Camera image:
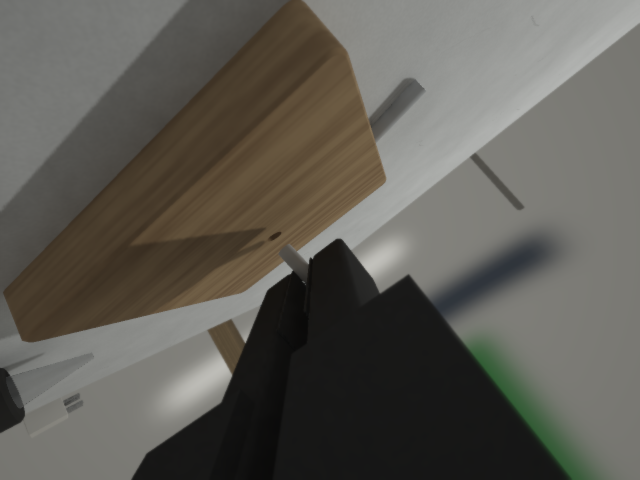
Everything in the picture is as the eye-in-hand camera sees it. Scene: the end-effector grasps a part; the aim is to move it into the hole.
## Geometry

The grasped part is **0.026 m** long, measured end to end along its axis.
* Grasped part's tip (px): [284, 249]
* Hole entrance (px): [274, 236]
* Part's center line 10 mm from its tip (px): [301, 267]
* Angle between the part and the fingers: 66°
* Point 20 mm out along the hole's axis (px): [302, 278]
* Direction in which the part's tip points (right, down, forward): [-0.68, -0.69, 0.23]
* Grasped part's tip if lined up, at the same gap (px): [283, 249]
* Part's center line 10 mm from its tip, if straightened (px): [298, 270]
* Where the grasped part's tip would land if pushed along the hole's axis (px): [275, 236]
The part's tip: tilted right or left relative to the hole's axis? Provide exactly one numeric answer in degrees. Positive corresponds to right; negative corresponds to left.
-9
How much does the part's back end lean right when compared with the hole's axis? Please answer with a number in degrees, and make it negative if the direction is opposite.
9
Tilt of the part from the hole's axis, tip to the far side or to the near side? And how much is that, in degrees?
Far side, 3°
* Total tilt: 9°
